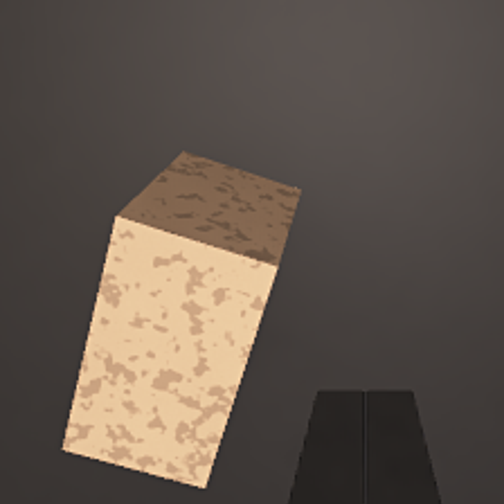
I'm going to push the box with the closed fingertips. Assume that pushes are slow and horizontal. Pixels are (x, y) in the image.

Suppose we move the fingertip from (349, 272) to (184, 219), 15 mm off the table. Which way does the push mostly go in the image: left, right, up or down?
left

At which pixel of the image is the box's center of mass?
(193, 307)

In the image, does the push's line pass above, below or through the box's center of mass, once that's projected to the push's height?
Above it

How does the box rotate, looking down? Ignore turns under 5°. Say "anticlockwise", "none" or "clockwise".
anticlockwise
